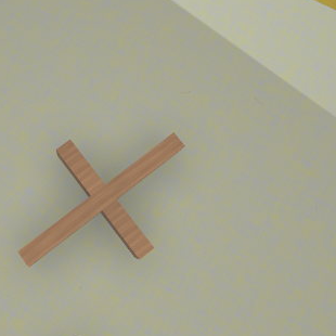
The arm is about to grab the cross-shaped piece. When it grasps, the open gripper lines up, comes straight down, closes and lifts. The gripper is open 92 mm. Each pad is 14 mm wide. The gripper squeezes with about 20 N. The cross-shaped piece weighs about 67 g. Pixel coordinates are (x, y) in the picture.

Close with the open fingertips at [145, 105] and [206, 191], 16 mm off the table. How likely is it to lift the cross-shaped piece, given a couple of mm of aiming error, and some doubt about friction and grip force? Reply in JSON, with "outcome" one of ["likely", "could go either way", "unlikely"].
{"outcome": "likely"}
